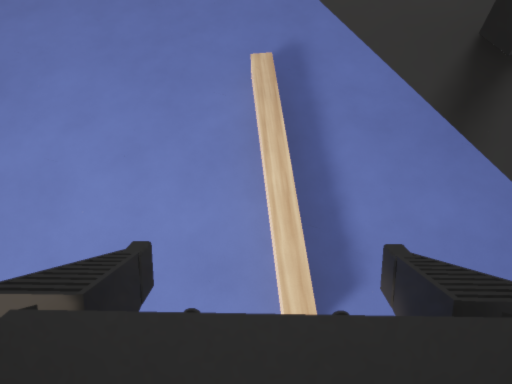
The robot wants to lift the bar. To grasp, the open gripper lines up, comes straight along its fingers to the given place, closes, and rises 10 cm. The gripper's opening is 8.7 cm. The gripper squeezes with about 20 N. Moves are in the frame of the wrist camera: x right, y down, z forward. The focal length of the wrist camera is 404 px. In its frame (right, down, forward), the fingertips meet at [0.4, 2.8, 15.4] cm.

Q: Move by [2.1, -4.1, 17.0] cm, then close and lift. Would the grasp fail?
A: No.

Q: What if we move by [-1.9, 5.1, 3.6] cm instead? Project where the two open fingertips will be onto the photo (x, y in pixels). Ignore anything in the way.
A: [132, 358] and [316, 362]

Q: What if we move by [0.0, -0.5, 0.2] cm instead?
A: [154, 250] and [379, 253]

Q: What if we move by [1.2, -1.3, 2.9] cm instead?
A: [195, 225] and [388, 227]

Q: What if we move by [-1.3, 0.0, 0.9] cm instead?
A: [126, 260] and [342, 263]
